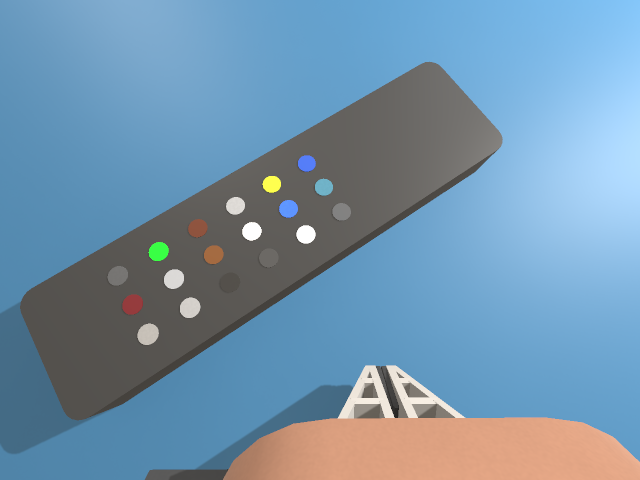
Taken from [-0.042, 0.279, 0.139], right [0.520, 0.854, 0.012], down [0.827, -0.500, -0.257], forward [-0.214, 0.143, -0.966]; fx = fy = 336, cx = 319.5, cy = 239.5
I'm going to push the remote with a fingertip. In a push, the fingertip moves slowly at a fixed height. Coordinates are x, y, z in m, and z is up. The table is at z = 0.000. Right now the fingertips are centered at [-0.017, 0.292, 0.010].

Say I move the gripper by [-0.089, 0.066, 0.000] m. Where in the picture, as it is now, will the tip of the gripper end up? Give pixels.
[392, 108]

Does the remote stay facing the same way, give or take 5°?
No.

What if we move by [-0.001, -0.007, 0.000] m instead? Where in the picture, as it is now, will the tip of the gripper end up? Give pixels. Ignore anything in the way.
[363, 381]
